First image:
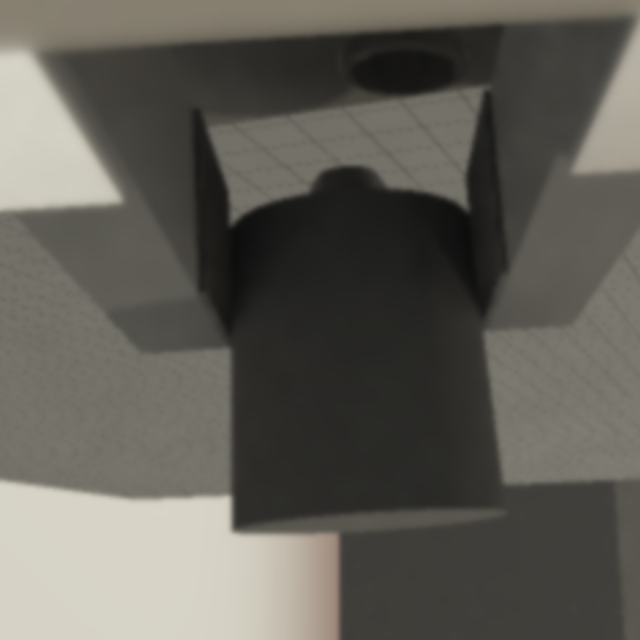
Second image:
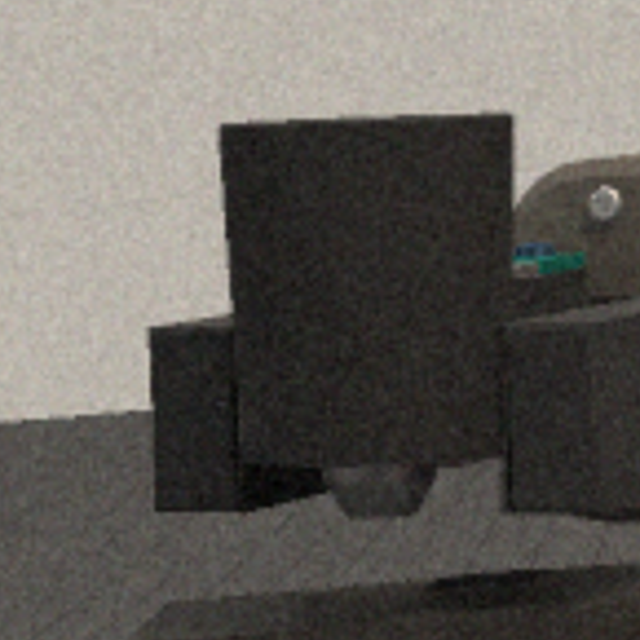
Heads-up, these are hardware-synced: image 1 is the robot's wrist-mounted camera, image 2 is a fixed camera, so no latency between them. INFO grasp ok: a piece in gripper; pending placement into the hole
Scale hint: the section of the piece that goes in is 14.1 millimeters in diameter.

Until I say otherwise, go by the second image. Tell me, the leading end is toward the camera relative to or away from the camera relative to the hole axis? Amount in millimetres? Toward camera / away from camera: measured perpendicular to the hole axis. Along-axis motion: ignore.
Toward, 9 mm
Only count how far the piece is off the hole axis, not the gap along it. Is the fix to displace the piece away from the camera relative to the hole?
Yes
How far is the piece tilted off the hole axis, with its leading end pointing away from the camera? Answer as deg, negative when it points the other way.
1
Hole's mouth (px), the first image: (404, 72)
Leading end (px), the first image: (346, 175)
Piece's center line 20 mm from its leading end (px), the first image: (355, 312)
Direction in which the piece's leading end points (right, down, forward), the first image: [-0.07, -0.96, 0.28]
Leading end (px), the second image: (381, 515)
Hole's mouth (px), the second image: (491, 578)
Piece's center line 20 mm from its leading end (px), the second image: (375, 352)
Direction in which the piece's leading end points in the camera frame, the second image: [0.04, 1.00, 0.04]
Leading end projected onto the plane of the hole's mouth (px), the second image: (388, 594)
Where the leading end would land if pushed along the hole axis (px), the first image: (346, 111)
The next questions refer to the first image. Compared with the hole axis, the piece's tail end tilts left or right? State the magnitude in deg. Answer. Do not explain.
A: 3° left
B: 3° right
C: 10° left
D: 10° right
B
